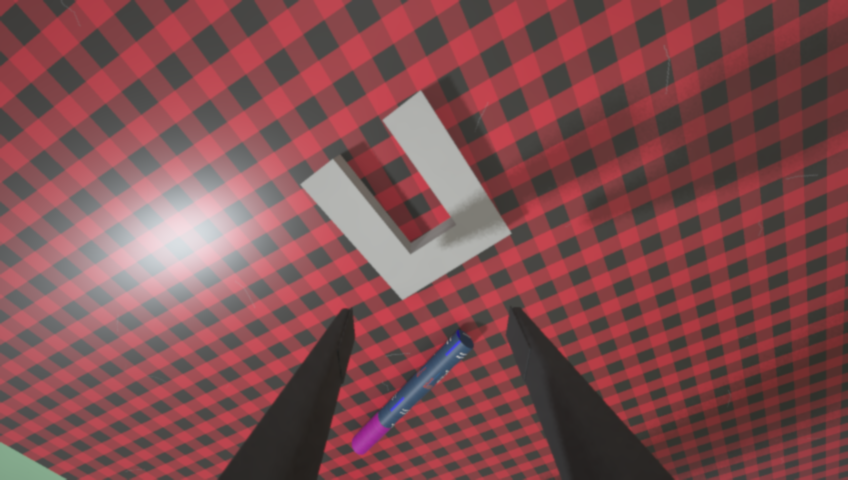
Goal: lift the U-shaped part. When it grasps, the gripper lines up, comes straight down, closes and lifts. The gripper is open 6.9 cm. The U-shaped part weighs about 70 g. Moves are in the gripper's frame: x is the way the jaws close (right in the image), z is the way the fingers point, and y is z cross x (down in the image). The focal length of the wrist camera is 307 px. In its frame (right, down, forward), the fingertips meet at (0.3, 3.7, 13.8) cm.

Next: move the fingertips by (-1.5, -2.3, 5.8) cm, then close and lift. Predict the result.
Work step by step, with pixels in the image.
Open fingertips: (343, 225) and (460, 225)
Their height above the table: 0.8 cm
Way in: a finger hits the U-shaped part at (463, 220).
Answer: A finger hits the U-shaped part on the way in.
